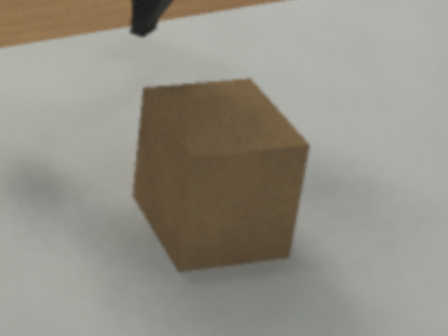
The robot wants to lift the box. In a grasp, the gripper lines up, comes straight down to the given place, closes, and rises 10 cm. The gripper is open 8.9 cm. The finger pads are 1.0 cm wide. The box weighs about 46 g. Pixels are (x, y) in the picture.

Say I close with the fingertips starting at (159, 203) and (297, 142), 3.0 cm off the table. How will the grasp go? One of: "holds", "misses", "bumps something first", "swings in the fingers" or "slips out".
holds
